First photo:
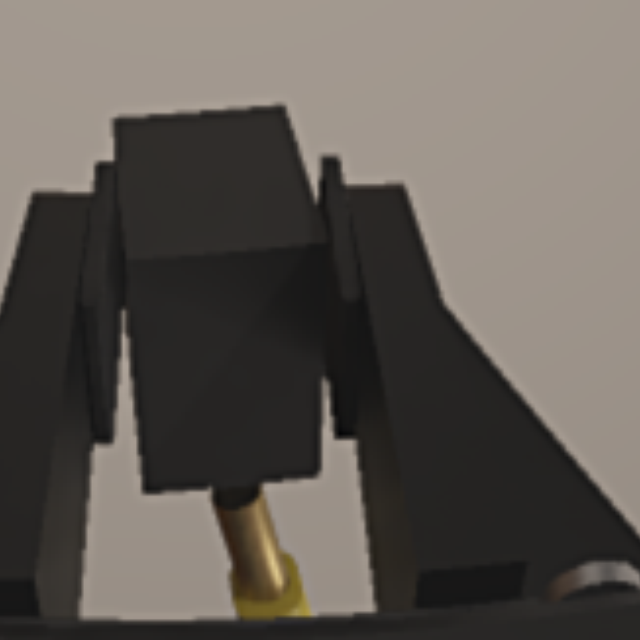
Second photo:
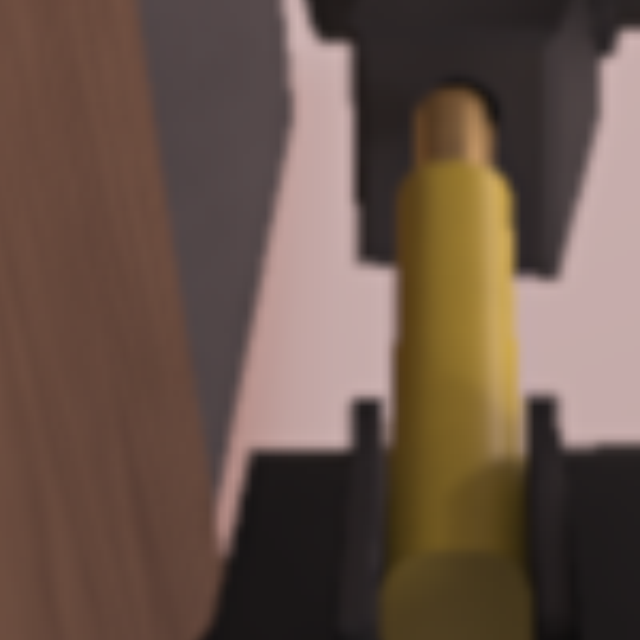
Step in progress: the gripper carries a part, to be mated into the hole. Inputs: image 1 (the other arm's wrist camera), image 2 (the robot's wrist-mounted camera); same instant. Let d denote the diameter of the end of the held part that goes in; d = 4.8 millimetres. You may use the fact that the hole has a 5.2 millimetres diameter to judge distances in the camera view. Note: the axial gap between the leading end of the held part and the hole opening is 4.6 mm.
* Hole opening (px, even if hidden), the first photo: (230, 444)
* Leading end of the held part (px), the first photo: (235, 491)
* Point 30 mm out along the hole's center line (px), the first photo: (233, 632)
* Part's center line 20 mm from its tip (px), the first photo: (274, 612)
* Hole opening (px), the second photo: (461, 113)
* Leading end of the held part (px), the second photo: (452, 118)
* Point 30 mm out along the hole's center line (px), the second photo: (371, 341)
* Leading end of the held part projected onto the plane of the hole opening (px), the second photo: (463, 89)
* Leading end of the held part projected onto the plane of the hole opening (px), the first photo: (235, 458)

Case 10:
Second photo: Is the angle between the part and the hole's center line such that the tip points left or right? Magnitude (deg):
Left, 10°

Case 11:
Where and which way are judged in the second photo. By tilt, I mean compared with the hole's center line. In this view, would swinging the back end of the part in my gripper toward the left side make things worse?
No

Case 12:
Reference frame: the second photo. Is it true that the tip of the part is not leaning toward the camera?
Yes

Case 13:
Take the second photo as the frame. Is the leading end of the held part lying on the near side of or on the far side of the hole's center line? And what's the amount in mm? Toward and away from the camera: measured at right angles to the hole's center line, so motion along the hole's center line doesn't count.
Near side, 1.8 mm

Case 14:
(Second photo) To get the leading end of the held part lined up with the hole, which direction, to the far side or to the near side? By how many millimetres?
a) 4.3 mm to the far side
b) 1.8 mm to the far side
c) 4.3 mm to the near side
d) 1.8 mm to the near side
b

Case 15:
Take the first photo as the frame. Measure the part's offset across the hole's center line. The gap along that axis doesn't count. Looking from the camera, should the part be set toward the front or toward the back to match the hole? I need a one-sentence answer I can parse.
It should be set toward the back.

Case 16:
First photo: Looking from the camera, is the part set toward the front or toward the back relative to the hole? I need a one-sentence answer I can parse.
It is set toward the front.
